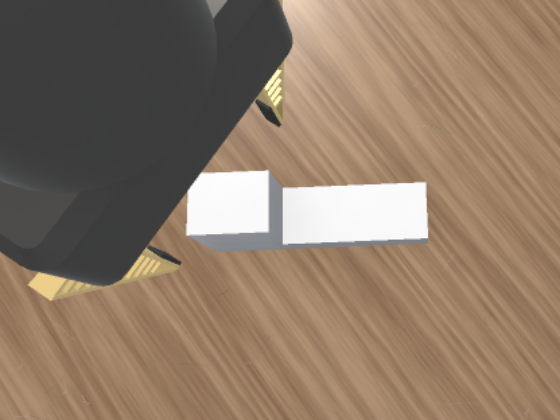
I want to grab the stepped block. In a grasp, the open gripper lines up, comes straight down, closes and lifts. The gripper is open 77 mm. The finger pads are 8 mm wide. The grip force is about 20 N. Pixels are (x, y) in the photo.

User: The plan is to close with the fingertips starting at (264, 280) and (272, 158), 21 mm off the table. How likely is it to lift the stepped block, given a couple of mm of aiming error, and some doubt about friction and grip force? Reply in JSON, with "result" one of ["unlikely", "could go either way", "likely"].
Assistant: {"result": "likely"}
